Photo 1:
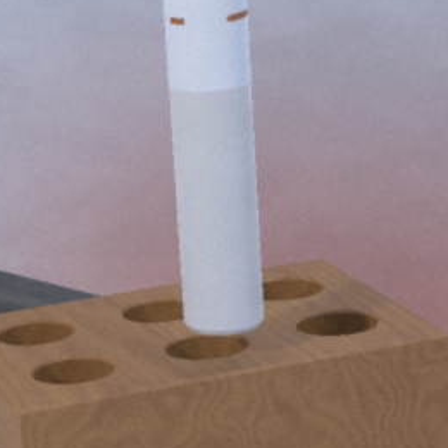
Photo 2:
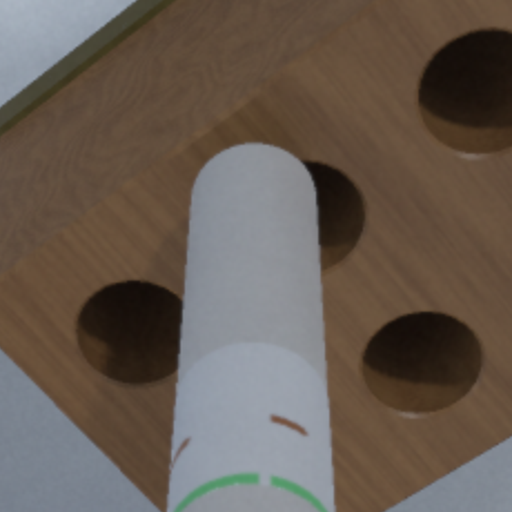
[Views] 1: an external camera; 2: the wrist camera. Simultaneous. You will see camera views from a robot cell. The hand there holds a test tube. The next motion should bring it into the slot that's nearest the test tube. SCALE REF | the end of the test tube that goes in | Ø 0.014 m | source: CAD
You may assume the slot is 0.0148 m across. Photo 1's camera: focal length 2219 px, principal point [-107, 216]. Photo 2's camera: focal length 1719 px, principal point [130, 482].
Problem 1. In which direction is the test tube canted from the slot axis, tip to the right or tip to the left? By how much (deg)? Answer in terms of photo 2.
1.2° right

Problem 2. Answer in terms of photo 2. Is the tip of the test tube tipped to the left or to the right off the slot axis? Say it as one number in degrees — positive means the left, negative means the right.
-1.2

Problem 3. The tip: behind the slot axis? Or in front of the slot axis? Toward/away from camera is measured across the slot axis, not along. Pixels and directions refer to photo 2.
in front

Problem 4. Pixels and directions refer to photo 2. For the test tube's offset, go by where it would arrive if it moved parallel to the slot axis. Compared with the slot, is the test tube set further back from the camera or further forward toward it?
Further forward

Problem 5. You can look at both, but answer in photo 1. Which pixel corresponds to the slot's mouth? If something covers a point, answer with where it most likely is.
[206, 345]

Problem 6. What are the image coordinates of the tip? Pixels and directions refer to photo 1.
[224, 323]

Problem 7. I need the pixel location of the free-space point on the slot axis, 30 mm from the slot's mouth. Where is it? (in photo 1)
[192, 186]

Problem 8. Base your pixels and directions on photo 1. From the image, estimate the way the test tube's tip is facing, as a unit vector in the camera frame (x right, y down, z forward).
[0.09, 0.96, 0.25]

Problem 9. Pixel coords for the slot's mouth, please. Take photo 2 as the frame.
[301, 221]

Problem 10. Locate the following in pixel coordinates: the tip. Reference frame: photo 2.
[253, 197]

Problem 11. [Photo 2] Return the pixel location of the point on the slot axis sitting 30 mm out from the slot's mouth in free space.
[313, 353]

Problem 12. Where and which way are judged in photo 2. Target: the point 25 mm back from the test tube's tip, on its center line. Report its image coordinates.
[252, 307]

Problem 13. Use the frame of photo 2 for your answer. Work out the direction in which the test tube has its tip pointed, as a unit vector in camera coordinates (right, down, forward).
[0.06, -0.58, 0.81]

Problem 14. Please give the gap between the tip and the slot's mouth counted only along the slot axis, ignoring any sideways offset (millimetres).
6.4

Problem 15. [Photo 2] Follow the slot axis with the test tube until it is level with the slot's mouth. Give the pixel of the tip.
[252, 172]

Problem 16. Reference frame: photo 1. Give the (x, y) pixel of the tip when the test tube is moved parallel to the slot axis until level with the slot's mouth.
[227, 358]
